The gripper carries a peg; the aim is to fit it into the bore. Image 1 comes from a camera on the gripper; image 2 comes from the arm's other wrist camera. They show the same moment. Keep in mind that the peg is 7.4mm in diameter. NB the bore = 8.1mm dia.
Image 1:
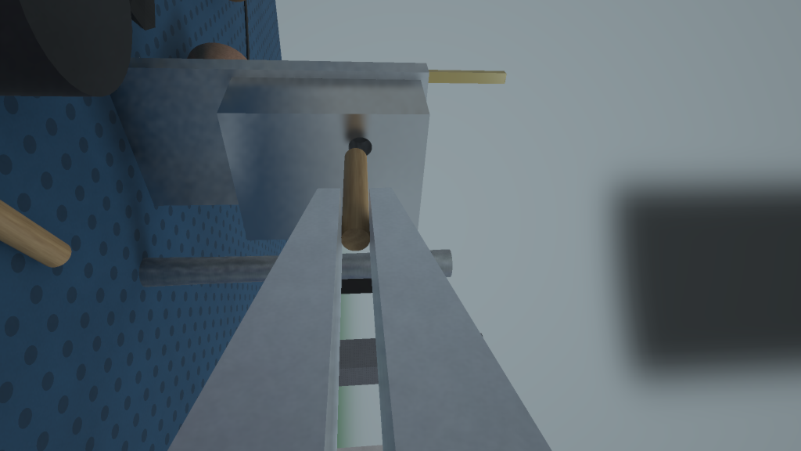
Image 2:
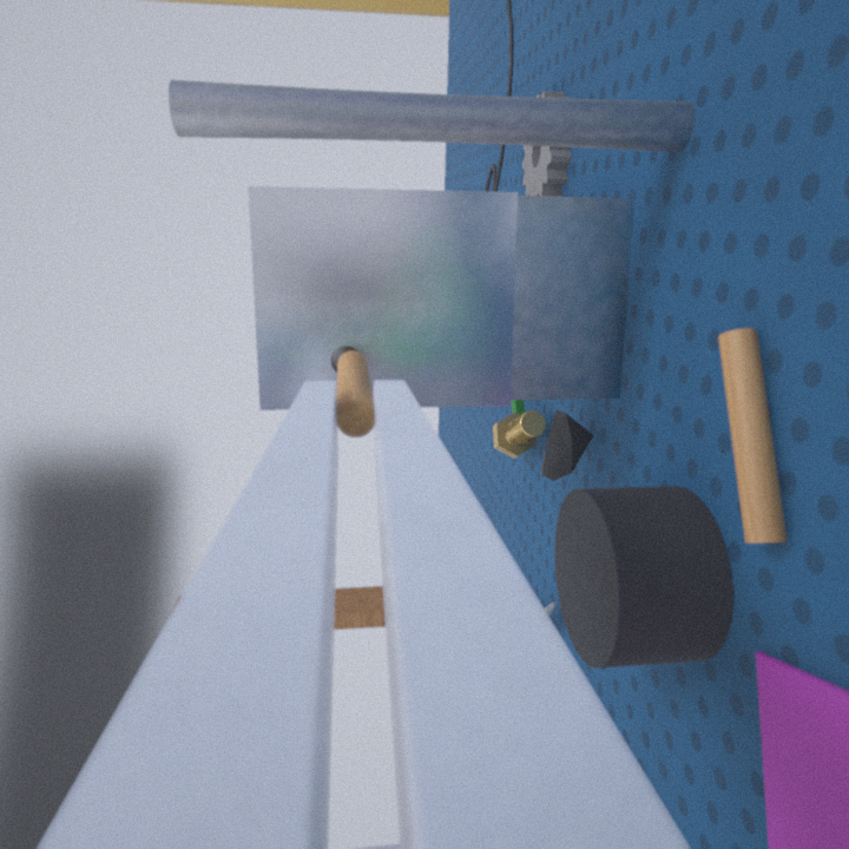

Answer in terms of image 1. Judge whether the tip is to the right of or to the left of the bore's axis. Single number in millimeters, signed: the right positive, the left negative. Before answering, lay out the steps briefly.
Tip at [355, 158], bore at [360, 147]
Gap along the axis ≈ 6.7 mm
Pushed straight in, it lands at [355, 146]
Its miss has a component of 4.8 px to the left
Scale that way ≈ 2.94 px/mm
Offset = 4.8 / 2.94 = 1.6 mm
=> -1.6
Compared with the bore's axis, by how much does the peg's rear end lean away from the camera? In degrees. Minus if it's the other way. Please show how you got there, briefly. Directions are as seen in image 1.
If it were straight, the peg would be seen about 34° from end-on
It's seen about 28° from end-on
Its rear end leans 34 - 28 = 6° nearer to the camera, so its tip points further from the camera
=> -6
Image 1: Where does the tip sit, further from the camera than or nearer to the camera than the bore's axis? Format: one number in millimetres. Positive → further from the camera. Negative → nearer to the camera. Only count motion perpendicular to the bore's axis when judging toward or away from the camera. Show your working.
Tip at [355, 158], bore at [360, 147]
Gap along the axis ≈ 6.7 mm
Pushed straight in, it lands at [355, 146]
Its miss has a component of 0.6 px nearer to the camera
Scale that way ≈ 2.48 px/mm
Offset = 0.6 / 2.48 = 0.2 mm
=> -0.2
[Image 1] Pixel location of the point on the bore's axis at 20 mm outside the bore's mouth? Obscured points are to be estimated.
[361, 183]
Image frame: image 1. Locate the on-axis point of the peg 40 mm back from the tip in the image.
[355, 230]
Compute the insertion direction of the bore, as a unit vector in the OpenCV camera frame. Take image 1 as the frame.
[-0.10, -0.67, 0.74]
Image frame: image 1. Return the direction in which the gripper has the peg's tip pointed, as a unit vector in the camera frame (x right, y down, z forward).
[-0.09, -0.58, 0.81]
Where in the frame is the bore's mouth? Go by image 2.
[346, 361]
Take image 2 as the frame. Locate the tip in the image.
[352, 365]
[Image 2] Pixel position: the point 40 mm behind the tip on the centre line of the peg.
[355, 412]
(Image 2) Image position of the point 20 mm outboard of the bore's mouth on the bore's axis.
[345, 370]
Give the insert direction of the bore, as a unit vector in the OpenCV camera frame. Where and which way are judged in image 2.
[-0.11, -0.21, 0.97]
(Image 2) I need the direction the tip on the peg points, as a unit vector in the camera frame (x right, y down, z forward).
[-0.12, -0.32, 0.94]
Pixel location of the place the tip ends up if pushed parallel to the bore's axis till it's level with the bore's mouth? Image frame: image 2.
[352, 362]
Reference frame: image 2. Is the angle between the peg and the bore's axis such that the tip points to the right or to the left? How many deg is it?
left, 1°
